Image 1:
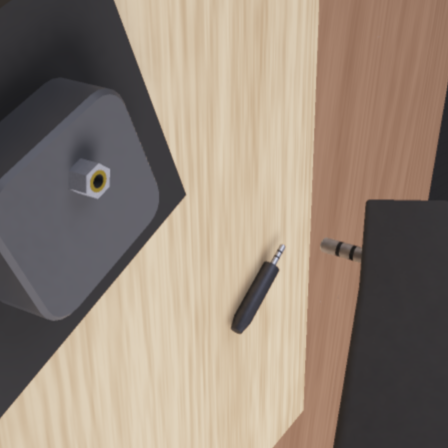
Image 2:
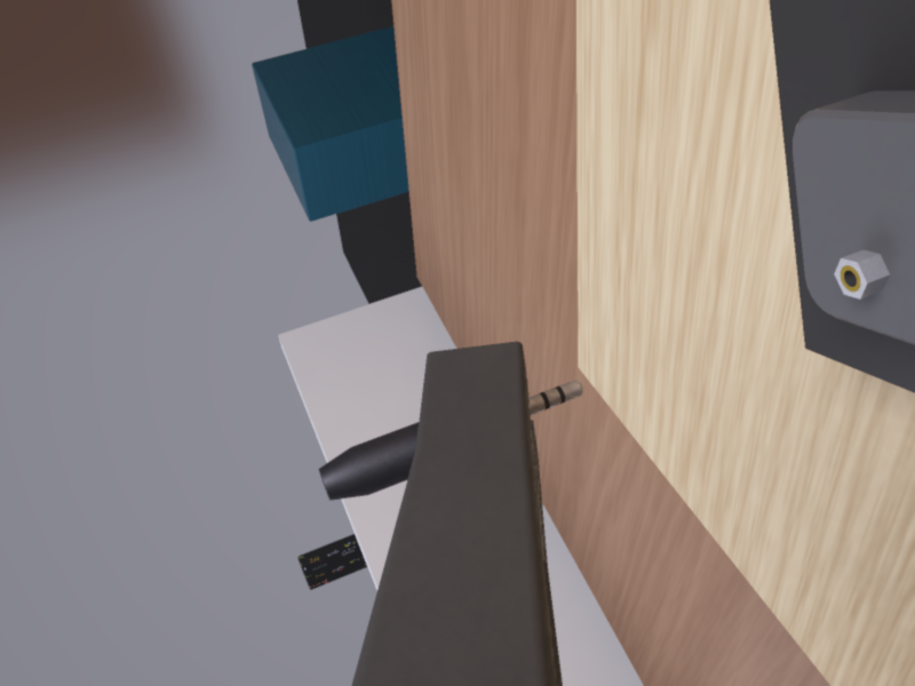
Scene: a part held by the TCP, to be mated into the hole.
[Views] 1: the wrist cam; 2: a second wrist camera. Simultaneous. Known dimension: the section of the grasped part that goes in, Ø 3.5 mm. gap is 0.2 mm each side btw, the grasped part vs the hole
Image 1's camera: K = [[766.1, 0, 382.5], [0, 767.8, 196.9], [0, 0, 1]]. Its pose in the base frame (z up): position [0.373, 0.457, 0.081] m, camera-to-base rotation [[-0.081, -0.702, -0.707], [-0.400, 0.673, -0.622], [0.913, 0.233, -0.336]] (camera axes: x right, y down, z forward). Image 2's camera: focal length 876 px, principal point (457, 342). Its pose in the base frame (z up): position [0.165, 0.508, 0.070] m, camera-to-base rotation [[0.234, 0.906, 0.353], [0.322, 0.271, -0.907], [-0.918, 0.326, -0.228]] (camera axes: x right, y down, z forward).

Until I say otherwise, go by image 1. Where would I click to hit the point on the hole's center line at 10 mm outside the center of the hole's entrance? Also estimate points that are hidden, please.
(128, 189)
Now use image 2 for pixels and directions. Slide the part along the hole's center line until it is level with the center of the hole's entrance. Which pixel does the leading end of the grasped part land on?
(852, 283)
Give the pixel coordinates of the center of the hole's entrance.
(850, 278)
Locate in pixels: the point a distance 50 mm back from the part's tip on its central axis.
(343, 477)
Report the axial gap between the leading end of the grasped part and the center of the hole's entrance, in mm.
66.8 mm
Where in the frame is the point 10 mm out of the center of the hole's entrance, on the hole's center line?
(812, 293)
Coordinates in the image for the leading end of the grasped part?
(580, 387)
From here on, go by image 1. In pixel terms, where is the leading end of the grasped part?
(322, 244)
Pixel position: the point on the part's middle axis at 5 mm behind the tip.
(341, 249)
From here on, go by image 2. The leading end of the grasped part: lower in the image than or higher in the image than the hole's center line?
Lower
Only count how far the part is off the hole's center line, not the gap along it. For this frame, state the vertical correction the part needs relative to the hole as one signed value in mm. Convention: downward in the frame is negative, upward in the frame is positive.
+1.1 mm
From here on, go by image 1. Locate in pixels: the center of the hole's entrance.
(98, 181)
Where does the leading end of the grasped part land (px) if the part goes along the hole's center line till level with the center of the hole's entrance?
(95, 179)
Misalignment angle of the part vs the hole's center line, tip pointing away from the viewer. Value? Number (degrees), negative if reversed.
0
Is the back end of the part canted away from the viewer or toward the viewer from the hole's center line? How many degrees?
0°
